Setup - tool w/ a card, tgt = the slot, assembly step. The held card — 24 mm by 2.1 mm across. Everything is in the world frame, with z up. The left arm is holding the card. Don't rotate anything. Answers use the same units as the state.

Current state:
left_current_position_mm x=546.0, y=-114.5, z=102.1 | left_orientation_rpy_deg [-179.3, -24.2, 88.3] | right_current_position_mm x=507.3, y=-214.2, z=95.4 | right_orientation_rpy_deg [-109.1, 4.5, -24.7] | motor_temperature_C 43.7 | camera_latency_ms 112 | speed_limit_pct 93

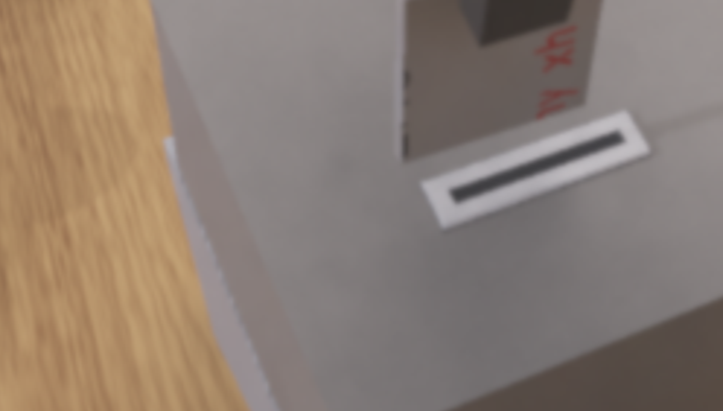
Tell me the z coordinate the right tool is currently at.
95.4 mm
